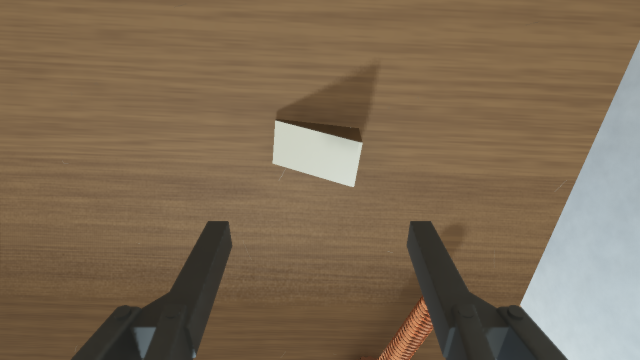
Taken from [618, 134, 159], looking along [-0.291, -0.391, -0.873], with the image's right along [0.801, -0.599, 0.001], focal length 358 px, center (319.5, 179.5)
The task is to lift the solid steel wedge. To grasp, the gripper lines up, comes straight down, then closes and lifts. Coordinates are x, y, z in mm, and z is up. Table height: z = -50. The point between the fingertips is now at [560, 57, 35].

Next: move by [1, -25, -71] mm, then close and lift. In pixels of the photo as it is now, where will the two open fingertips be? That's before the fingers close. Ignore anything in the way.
[283, 188] and [404, 188]

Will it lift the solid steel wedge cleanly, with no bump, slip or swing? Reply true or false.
false

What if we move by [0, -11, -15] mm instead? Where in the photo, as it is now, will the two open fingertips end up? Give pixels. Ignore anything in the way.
[252, 229] and [413, 229]

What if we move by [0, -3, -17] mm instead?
[242, 216] and [403, 216]

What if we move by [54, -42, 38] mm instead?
[405, 305] and [629, 305]

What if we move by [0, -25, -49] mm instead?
[279, 209] and [411, 209]

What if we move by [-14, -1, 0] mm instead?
[209, 250] and [382, 249]

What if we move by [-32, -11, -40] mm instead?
[218, 229] and [353, 229]
